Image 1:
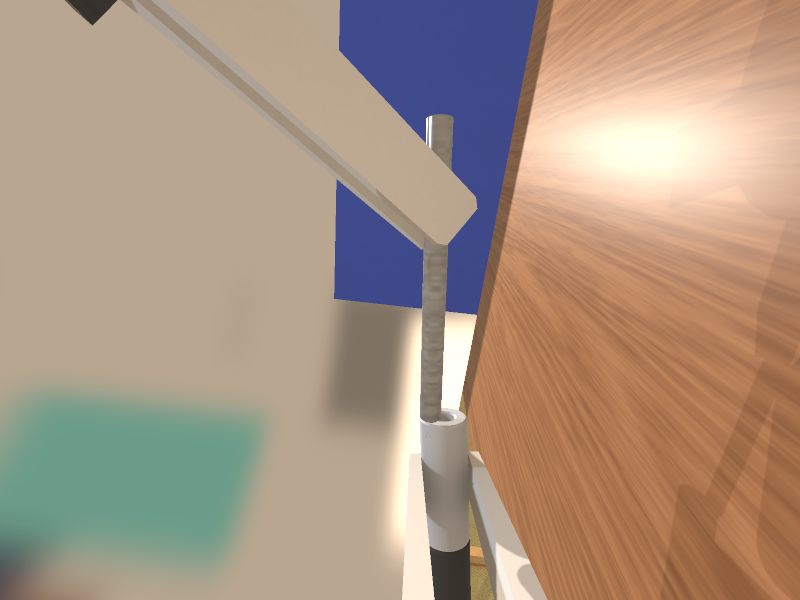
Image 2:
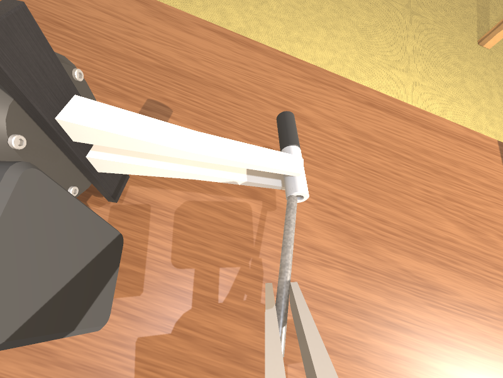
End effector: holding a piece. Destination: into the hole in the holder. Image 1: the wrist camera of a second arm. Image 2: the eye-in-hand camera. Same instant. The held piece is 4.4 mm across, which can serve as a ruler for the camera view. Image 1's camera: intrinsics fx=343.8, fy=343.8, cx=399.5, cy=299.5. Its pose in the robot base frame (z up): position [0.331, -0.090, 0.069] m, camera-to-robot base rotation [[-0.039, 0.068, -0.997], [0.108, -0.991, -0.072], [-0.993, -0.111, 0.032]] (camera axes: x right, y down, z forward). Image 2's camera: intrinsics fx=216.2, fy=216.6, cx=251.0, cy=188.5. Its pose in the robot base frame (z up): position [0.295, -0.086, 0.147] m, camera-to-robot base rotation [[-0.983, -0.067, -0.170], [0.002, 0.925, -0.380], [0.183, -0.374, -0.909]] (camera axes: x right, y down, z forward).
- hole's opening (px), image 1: [443, 416]
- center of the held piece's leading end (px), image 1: [430, 416]
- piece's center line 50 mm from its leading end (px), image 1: [438, 159]
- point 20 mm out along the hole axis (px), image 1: [440, 325]
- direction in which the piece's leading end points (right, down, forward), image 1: [0.00, 0.96, 0.27]
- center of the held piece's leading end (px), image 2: [292, 197]
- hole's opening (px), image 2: [297, 198]
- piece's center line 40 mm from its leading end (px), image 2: [282, 297]
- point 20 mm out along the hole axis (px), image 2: [304, 241]
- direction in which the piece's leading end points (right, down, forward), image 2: [0.18, -0.85, 0.49]
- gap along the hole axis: 1.5 mm
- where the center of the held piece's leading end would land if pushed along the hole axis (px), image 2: [292, 194]
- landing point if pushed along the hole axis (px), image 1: [430, 423]

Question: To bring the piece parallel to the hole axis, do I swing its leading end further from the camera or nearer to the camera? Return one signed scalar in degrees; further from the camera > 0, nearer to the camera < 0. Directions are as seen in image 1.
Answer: -12

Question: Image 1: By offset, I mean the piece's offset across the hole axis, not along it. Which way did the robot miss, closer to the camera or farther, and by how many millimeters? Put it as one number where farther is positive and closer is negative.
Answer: -3.9 mm

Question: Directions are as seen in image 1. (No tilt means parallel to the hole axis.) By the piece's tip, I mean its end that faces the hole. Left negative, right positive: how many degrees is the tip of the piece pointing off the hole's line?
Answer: -3°

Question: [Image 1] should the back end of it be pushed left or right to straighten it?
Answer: left
